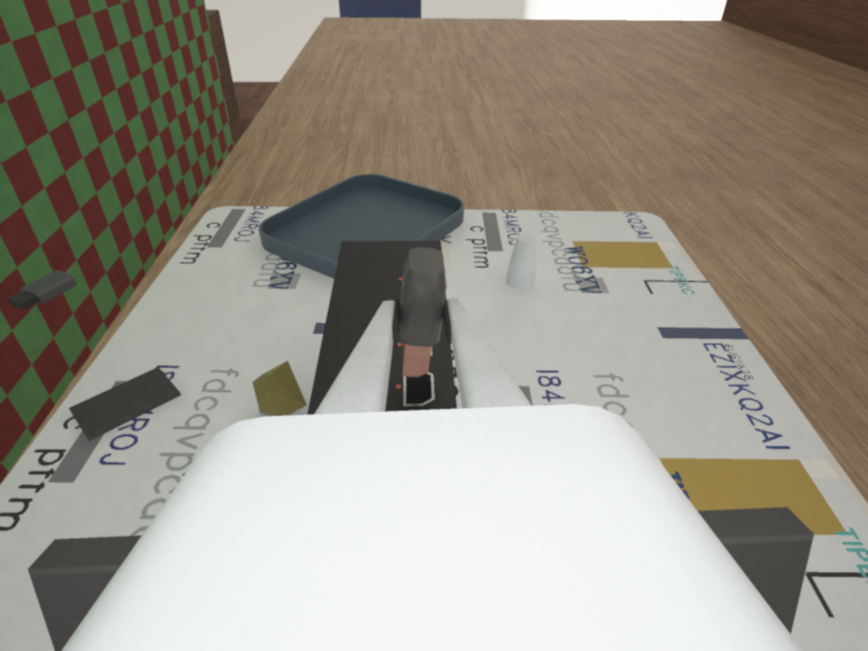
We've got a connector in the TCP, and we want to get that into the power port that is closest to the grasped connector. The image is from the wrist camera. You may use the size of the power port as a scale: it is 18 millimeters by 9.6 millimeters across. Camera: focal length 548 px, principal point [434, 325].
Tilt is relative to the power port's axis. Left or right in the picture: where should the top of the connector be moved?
Left

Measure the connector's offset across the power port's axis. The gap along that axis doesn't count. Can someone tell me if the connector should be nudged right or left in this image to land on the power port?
It should be nudged right.

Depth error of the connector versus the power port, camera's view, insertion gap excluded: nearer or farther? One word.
farther

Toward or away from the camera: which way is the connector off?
Away from the camera

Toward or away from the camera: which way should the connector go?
Toward the camera
